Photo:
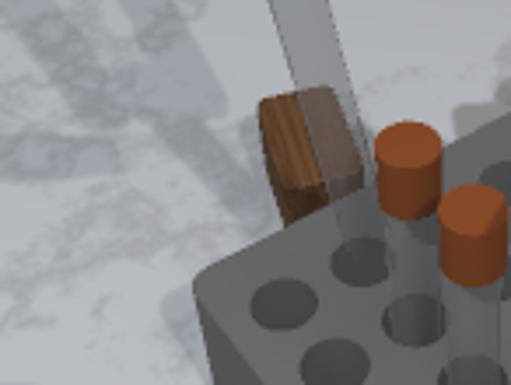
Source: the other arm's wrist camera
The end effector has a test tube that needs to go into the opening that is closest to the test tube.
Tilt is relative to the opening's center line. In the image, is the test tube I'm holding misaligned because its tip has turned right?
Yes
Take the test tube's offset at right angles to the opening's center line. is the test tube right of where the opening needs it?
yes
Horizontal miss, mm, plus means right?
1.5 mm
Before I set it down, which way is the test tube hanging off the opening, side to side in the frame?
Right
